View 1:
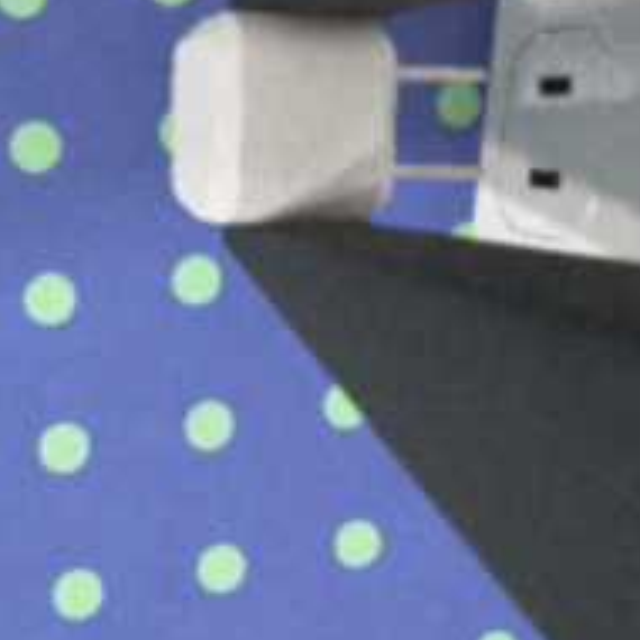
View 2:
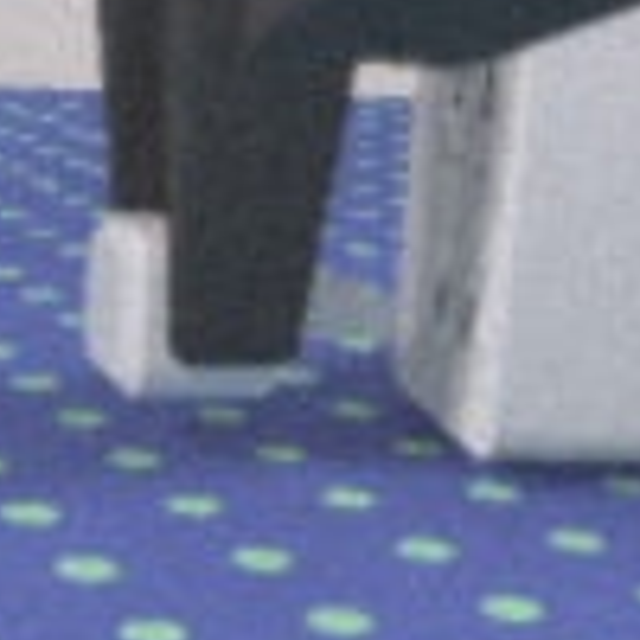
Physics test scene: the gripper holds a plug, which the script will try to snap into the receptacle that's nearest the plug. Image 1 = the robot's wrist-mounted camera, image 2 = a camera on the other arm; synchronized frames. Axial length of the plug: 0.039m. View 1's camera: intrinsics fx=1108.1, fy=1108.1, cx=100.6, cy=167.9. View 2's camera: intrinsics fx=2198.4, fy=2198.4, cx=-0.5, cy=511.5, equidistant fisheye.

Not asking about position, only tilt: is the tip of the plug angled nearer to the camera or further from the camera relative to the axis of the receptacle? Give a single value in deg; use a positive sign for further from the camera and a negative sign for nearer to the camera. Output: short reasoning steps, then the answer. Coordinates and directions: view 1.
If it were straight, the plug would be seen about 60° from end-on
It's seen about 60° from end-on
Its rear end leans 60 - 60 = 0°
Final answer: 0

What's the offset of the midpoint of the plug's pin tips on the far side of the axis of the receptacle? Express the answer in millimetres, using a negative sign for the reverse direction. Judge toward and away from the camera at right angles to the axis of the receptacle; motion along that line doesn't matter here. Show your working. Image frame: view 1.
View 1: tip at [474, 124], receptacle at [549, 132]
View 2: tip at [377, 309], receptacle at [454, 311]
Let g be the gap along the axis, d the offset away from view 1's camera, and s the offset downward in view 1
s ≈ 0.0 mm
In view 1 it looks 9.4 mm out along the axis: 0.83 g + 0.55 d = 9.4
In view 2 it looks 0.0 mm across the axis (down is positive): 0.97 d + 0.24 s = 0.0
Solving: g = 11.3 mm, d = 0.0 mm
Final answer: 0.0

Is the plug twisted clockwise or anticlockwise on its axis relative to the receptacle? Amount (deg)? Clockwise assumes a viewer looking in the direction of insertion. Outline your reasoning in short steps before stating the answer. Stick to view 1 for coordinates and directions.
Across its tip, its midline runs from [473, 177] to [475, 71]
Matched to the receptacle, that would run from [472, 177] to [476, 71]
So it's rolled about 2° anticlockwise
Final answer: 2° anticlockwise
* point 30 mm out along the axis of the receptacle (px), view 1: [343, 110]
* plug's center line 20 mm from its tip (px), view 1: [333, 121]
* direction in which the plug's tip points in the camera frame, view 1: [0.98, 0.01, 0.20]
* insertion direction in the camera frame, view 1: [0.98, 0.09, 0.20]
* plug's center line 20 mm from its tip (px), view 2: [240, 306]
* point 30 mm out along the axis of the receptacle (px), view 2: [246, 304]
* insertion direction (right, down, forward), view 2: [0.99, 0.01, 0.11]
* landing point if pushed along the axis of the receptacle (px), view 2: [454, 311]
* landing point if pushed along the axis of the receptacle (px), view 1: [549, 132]
